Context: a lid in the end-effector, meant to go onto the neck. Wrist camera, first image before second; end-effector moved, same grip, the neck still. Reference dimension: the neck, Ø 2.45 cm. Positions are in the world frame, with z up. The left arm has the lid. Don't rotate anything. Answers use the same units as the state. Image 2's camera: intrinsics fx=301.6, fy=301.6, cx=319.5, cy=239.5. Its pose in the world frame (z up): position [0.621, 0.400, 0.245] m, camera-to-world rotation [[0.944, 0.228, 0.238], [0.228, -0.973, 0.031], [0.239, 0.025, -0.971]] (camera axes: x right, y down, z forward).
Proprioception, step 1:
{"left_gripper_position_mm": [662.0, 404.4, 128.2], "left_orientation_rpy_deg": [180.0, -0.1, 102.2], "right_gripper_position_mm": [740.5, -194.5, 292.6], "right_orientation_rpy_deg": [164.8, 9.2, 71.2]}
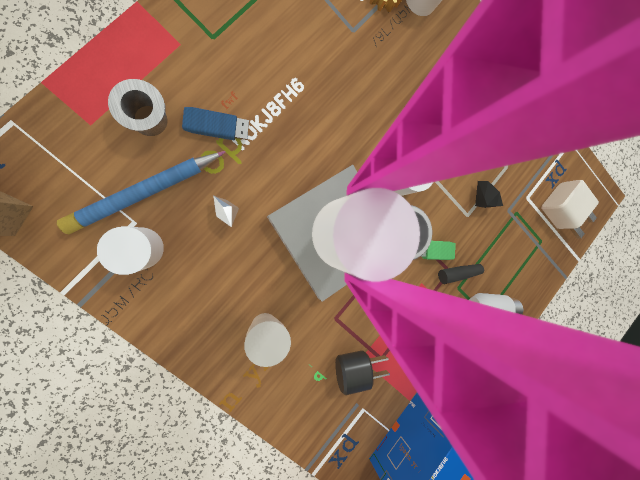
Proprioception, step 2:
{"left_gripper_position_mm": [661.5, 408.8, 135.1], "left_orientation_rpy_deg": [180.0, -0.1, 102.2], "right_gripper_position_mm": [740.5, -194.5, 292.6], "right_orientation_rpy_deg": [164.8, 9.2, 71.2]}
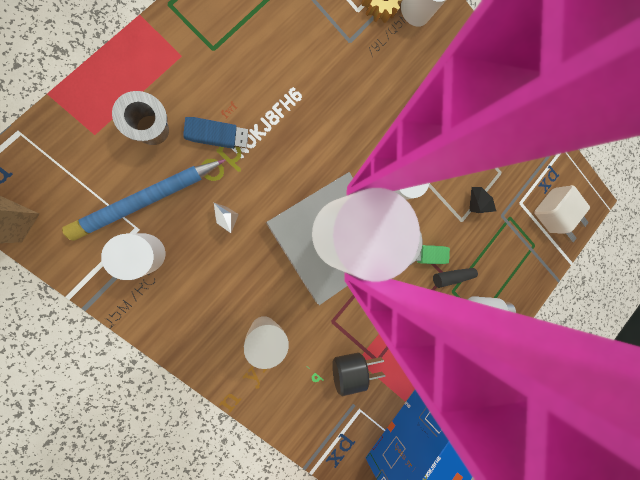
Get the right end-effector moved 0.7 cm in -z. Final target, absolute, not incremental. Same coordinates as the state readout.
[740.5, -194.5, 285.6]
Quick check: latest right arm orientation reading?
[164.8, 9.2, 71.2]
